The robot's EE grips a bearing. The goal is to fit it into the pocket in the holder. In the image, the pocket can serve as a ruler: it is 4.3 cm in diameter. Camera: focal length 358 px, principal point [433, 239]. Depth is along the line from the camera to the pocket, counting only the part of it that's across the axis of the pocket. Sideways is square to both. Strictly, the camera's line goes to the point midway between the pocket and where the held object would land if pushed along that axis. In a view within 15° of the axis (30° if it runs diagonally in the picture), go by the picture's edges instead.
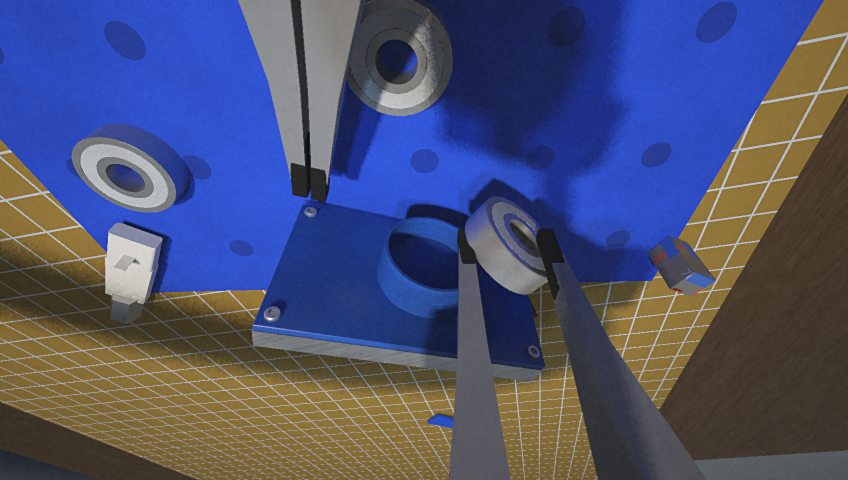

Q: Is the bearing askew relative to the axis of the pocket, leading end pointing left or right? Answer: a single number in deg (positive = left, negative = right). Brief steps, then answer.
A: Leading end at [502, 252]
10 mm back along its center line: [518, 238]
If it were straight, that would be at [511, 236]
The difference has a component of 7.6 px right
At about 2.42 px/mm, that's 7.6 / 2.42 = 3.1 mm
Its back end leans asin(3.1 / 10) = 18° that way, so its leading end points left
=> 18

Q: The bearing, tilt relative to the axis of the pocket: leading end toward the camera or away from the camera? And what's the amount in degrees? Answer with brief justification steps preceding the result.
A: Leading end at [502, 252]
10 mm back along its center line: [518, 238]
If it were straight, that would be at [511, 236]
The difference has a component of 1.9 px away from the camera
At about 1.4 px/mm, that's 1.9 / 1.4 = 1.4 mm
Its back end leans asin(1.4 / 10) = 8° that way, so its leading end points toward the camera
=> toward, 8°

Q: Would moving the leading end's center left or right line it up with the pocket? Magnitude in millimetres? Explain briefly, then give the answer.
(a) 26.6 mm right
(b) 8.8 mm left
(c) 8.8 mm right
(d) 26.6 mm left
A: Leading end at [502, 252], pocket at [435, 250]
Gap along the axis ≈ 11.3 mm
Pushed straight in, it lands at [492, 268]
Its miss has a component of 58.8 px right
Scale that way ≈ 2.21 px/mm
Offset = 58.8 / 2.21 = 26.6 mm
=> d
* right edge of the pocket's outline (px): [478, 272]
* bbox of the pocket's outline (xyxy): [388, 218, 480, 289]
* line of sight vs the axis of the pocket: 47°
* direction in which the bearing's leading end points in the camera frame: [-0.59, 0.59, 0.55]
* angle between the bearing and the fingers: 90°
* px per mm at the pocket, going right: 2.2
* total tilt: 20°
